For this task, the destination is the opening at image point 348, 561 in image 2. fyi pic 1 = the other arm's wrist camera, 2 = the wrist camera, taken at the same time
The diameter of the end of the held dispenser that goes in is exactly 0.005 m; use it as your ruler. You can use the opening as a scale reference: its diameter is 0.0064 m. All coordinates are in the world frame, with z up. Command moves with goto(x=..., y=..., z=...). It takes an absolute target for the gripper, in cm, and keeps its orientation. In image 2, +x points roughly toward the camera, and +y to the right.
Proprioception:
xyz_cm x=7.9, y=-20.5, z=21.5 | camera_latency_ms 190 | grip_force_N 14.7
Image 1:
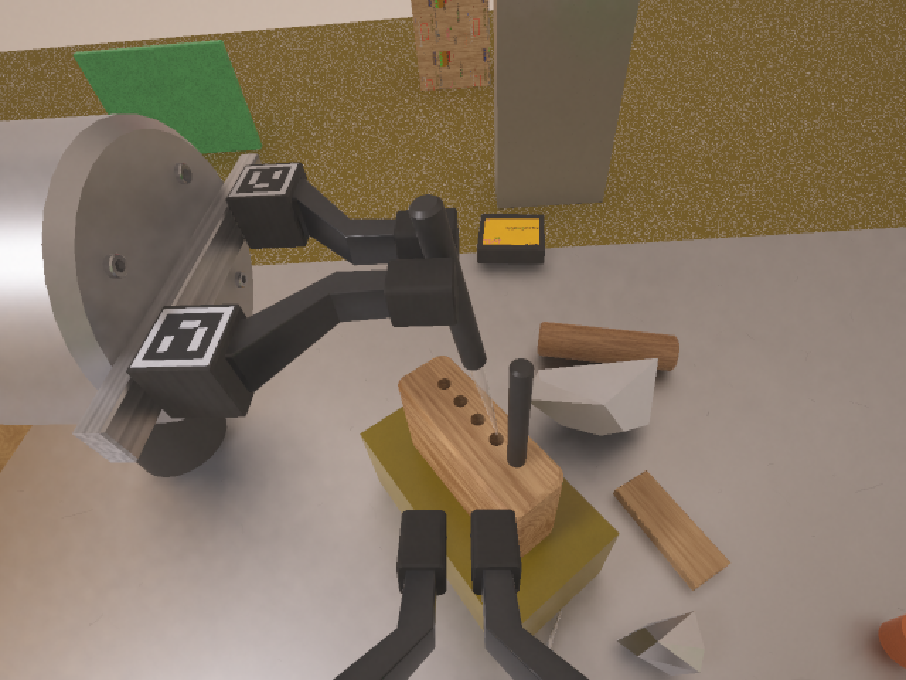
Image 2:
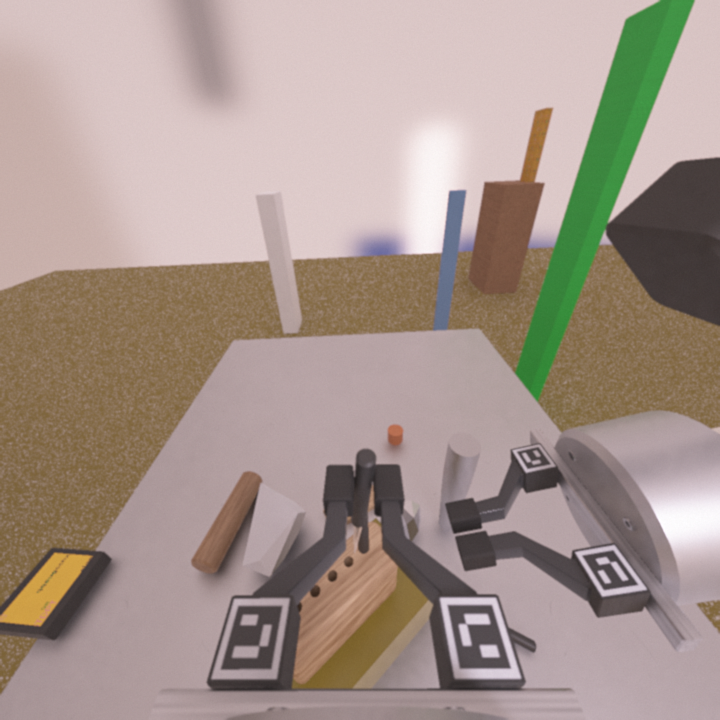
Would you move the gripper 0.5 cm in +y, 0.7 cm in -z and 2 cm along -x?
goto(x=5.9, y=-20.0, z=20.8)
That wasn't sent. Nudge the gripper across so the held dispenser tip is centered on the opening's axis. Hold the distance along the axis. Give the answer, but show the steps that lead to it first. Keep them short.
Now at x=7.9, y=-20.5, z=21.5
Move by x=0.0, y=-0.4, z=0.0
x: 7.9 + 0.0 = 7.9
y: -20.5 - 0.4 = -20.9
z: 21.5 + 0.0 = 21.5
Answer: goto(x=7.9, y=-20.9, z=21.5)
